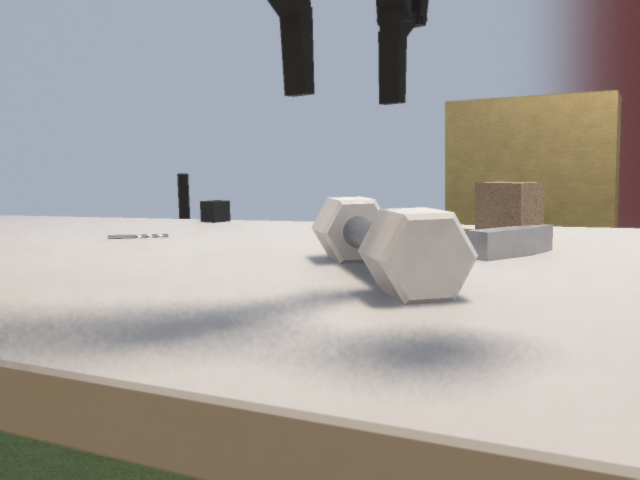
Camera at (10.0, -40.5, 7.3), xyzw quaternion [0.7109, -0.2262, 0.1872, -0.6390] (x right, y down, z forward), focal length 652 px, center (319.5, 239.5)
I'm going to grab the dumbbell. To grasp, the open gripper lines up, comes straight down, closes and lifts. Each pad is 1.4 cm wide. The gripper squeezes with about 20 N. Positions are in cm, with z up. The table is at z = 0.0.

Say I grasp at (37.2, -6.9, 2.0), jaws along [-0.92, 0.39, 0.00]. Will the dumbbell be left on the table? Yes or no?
No
